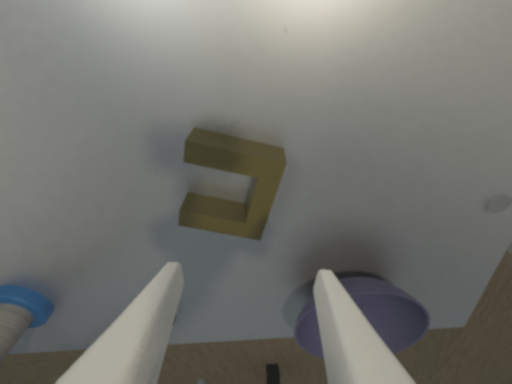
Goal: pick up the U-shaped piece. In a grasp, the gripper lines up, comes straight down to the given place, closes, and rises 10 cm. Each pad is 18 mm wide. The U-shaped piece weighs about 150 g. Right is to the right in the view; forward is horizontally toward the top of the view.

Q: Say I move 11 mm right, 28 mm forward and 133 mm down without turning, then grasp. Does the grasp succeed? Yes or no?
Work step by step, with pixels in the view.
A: Open fingertips: (230, 126) and (306, 130)
Their height above the table: 17 mm
Way in: clear.
Between the pads: nothing. They close 7 mm to the side of it.
Answer: No
